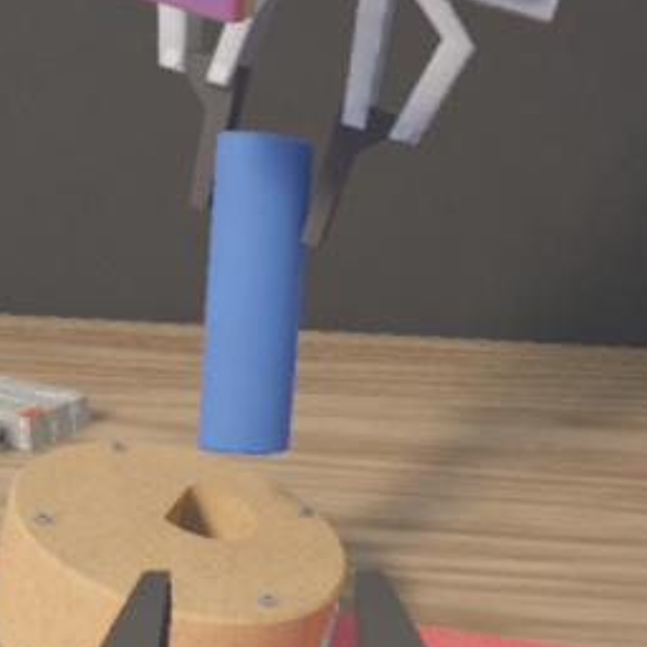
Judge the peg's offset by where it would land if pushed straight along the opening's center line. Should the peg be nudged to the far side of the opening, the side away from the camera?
Yes
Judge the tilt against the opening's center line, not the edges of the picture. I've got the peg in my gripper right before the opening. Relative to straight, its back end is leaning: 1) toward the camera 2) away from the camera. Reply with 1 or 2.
2
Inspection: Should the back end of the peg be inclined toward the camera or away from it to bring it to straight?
The back end should be inclined 15° toward the camera.
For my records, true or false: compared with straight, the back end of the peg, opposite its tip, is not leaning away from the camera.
False
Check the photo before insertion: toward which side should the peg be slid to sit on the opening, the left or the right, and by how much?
The left, 3.4 mm
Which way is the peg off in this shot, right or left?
It's off to the right.
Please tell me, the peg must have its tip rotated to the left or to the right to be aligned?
To the left.
